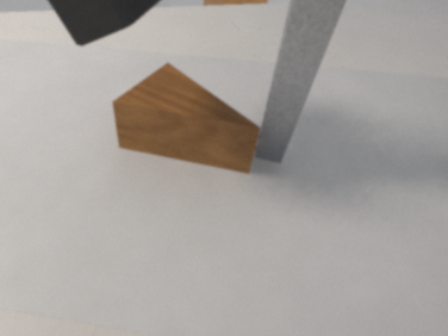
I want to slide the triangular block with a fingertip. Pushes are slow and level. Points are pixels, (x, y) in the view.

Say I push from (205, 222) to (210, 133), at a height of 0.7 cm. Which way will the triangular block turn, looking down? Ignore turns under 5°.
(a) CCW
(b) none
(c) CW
a
